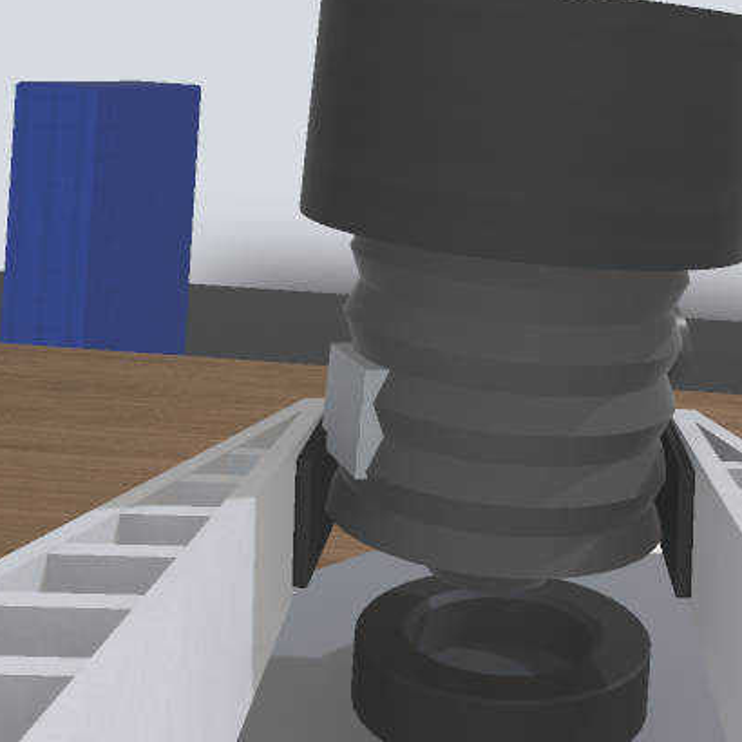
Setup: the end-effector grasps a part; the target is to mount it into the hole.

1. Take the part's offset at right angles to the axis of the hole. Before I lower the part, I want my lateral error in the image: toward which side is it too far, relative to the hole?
The left.

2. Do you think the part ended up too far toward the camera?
Yes

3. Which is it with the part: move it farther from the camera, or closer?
Move it farther from the camera, 5.7 mm.

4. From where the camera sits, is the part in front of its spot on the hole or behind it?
in front

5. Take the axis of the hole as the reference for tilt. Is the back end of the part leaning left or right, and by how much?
Right, 2°

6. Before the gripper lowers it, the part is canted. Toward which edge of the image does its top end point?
Right
